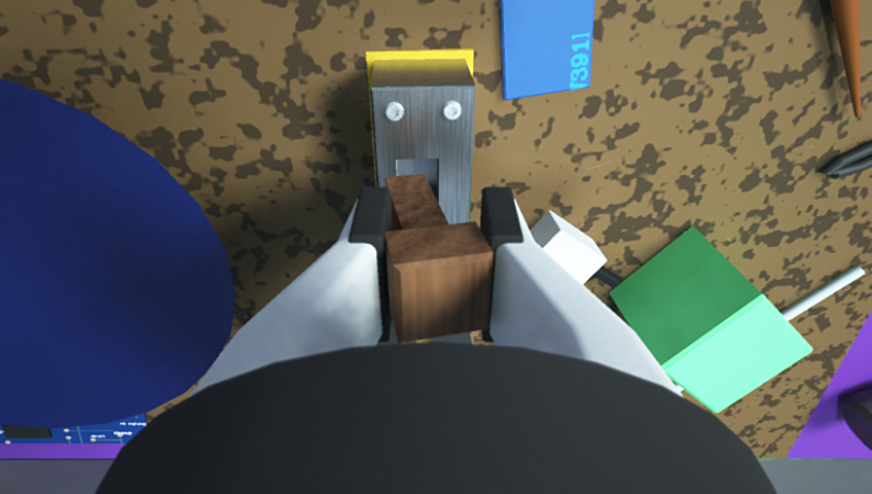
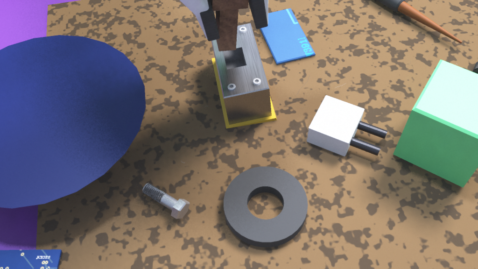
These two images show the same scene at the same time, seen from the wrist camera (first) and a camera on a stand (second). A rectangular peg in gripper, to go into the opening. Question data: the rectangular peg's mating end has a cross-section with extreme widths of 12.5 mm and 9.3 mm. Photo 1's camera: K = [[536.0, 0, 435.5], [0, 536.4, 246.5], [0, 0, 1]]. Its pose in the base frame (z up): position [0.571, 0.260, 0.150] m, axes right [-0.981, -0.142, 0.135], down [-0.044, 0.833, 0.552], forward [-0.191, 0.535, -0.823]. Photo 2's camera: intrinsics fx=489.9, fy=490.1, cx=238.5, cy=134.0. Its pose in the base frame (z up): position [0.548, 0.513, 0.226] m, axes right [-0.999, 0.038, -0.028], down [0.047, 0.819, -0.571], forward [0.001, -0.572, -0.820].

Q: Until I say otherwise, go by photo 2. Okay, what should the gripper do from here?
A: Tilt the rectangular peg's tail end 9° to the left and 2° toward the viewer, pivoting on its leading end. Move the rectangular peg 3 mm to the right and 2 mm toward the viewer. Then slide it straight in.
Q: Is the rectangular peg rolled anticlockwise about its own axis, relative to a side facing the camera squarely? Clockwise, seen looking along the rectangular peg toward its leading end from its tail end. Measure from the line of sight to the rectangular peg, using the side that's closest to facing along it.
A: yes
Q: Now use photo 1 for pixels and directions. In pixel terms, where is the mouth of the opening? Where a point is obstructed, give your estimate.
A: (418, 184)
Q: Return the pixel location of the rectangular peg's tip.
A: (405, 199)
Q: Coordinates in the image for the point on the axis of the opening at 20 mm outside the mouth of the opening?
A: (420, 224)
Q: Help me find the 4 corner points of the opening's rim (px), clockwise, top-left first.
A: (395, 159), (439, 158), (439, 207), (397, 208)
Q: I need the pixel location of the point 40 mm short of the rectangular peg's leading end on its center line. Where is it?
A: (443, 298)
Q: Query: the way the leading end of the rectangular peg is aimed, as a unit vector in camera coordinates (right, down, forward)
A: [-0.22, -0.52, 0.83]
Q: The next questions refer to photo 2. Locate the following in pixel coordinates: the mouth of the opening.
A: (234, 58)
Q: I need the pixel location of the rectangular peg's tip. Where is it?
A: (225, 42)
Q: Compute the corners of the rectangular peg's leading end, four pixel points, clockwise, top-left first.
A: (215, 35), (232, 34), (236, 49), (218, 51)
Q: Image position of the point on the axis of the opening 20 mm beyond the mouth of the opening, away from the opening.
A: (230, 31)
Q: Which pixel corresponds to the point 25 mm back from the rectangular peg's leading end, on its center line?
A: (227, 5)
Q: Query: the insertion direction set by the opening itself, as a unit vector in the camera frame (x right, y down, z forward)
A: [0.11, 0.56, 0.82]
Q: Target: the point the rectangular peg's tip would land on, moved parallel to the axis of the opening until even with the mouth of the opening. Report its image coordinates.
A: (228, 57)
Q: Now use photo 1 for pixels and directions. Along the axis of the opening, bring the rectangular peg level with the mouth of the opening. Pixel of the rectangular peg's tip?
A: (404, 178)
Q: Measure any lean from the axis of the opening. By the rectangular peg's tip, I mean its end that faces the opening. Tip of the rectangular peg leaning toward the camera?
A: No
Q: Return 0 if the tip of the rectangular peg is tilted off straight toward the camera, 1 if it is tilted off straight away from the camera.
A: 1
